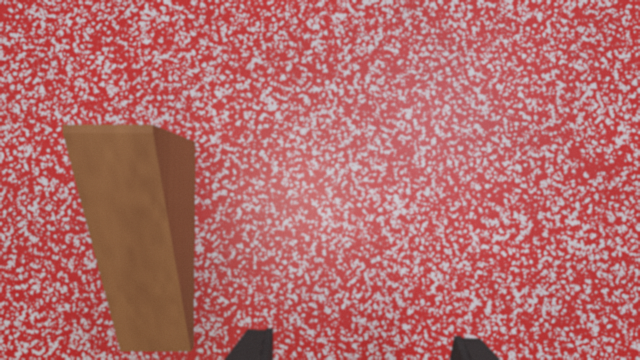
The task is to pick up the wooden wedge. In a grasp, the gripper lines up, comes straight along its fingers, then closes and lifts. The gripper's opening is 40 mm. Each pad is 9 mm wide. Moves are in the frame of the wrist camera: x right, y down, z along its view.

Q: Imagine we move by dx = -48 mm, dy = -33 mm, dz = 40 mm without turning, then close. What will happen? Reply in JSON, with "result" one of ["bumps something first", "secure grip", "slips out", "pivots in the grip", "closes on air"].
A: {"result": "bumps something first"}

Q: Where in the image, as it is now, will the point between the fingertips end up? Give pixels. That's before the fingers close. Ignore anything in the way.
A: (199, 194)

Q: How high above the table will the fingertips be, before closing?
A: 1 mm

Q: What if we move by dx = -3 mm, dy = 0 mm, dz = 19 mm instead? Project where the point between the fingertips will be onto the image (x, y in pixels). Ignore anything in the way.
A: (344, 318)

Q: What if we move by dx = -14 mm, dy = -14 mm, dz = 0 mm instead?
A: (298, 284)
